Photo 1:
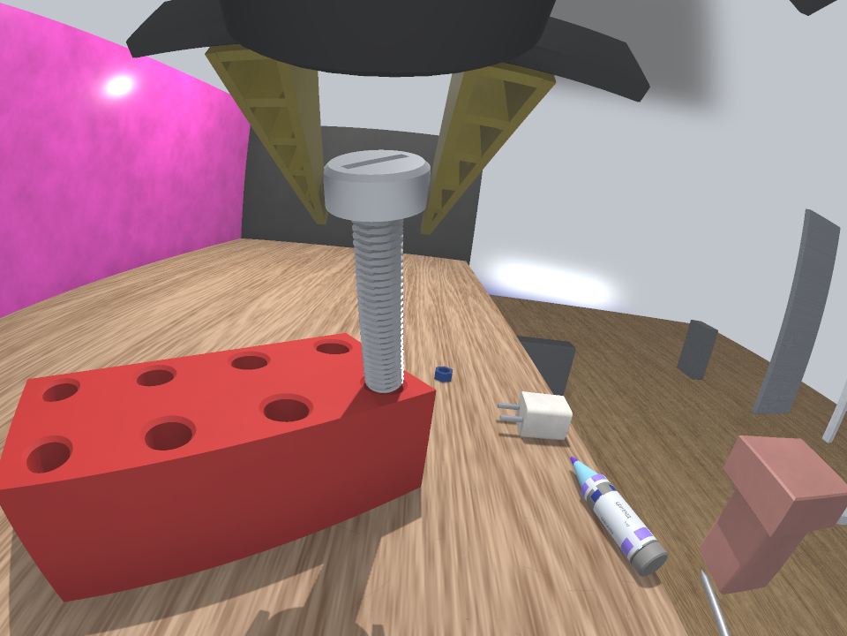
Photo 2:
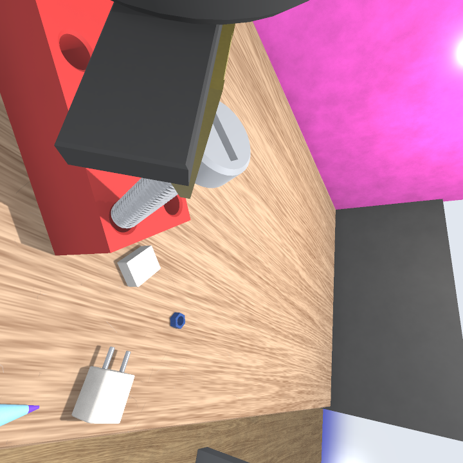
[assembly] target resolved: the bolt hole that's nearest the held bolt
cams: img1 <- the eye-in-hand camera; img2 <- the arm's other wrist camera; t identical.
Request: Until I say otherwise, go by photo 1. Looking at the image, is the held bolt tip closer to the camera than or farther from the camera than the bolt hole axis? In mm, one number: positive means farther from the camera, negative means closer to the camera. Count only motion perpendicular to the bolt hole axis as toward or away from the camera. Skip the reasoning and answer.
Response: -3
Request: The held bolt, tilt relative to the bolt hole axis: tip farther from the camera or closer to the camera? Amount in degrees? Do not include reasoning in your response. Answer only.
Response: farther, 21°
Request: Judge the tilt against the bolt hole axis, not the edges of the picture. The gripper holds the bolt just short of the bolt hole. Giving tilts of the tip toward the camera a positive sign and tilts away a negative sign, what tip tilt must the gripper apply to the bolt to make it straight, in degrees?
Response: +21°
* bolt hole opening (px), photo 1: (383, 383)
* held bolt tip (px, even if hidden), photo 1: (384, 379)
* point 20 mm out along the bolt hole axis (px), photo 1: (387, 347)
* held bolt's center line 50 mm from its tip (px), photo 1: (380, 297)
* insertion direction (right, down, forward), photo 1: [-0.12, 0.95, 0.29]
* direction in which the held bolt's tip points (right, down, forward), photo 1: [-0.03, 0.79, 0.61]
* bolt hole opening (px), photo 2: (124, 217)
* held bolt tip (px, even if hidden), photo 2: (124, 215)
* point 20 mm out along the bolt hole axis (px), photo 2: (144, 214)
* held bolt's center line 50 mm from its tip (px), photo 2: (158, 186)
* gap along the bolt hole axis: 3 mm
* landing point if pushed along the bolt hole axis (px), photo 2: (121, 215)
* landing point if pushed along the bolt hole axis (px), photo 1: (383, 385)
